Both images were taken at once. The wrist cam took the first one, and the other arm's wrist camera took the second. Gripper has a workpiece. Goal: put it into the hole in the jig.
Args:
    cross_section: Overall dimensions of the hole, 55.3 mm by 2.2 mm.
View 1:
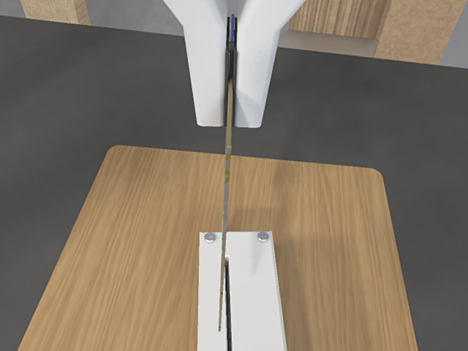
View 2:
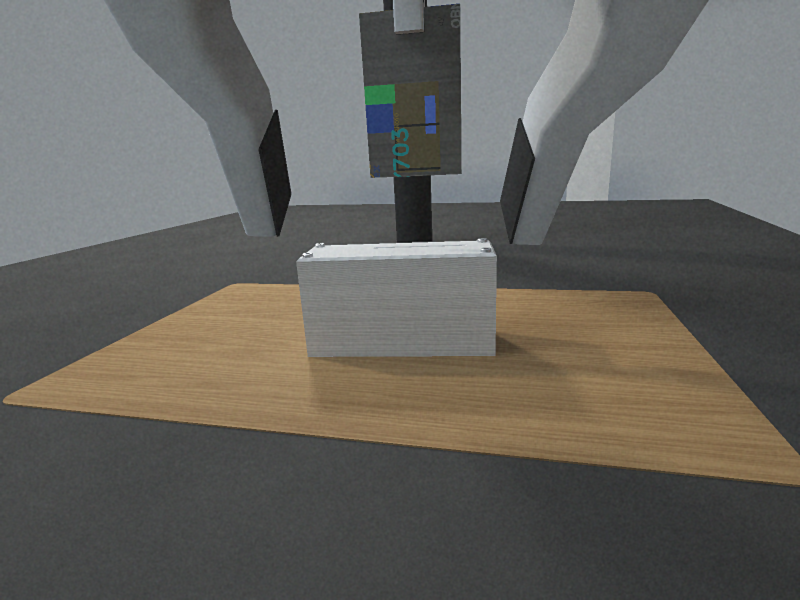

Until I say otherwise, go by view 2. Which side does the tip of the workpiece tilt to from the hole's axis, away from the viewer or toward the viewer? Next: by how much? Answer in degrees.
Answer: 0.9 degrees away

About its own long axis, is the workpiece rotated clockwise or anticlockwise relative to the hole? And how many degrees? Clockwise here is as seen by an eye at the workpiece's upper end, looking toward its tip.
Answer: 3.0 degrees clockwise

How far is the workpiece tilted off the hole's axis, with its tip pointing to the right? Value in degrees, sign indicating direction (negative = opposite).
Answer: +0.1

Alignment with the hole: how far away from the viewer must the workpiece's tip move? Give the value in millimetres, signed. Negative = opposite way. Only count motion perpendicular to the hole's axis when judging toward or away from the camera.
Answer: -3.4

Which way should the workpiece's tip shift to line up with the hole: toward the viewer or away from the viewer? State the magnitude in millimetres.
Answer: 3.4 mm toward
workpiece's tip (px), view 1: (221, 262)
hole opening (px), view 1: (228, 307)
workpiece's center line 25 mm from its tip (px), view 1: (223, 224)
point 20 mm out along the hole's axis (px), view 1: (229, 286)
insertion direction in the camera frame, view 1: [-0.03, 0.68, 0.73]
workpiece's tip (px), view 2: (415, 176)
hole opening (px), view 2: (419, 246)
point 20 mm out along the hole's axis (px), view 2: (418, 213)
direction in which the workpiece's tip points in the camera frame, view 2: [0.05, 0.95, 0.32]
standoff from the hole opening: 41.4 mm
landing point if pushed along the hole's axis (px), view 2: (418, 245)
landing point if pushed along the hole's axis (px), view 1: (221, 309)

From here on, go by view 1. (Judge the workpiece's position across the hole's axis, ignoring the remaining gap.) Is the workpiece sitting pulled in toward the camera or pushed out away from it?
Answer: Pulled in toward the camera, 1.2 mm.

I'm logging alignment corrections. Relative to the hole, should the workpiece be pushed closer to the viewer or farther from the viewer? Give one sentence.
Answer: It should be pushed farther from the viewer.
